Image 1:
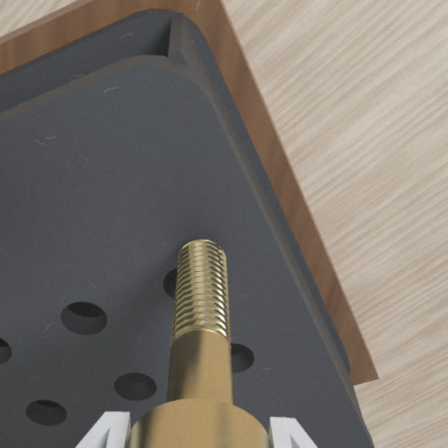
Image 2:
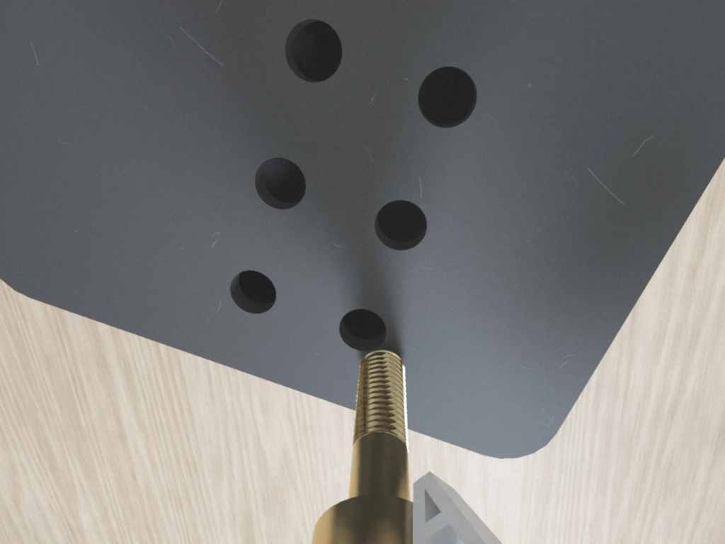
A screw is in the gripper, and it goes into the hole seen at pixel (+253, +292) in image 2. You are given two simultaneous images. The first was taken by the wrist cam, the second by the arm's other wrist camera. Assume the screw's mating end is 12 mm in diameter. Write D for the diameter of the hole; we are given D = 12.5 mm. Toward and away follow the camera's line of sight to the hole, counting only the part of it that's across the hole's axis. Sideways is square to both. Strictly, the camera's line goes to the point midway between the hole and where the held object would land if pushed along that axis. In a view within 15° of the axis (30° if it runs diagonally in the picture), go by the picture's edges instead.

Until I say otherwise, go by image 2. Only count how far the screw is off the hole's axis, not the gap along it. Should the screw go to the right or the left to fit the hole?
It should go to the left.
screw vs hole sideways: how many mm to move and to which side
38.9 mm, left
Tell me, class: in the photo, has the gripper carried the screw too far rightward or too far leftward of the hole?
It has carried it too far rightward.
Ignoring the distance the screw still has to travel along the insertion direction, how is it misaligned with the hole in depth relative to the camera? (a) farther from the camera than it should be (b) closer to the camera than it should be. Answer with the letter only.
a
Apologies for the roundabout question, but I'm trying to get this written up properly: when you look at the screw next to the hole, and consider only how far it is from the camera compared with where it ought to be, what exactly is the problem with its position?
It's too far from the camera
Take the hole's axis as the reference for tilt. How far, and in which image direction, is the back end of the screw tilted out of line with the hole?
5° to the right
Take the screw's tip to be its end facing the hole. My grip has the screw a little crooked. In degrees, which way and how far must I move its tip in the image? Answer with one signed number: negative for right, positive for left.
-5°
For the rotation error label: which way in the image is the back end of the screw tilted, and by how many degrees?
Right, 5°
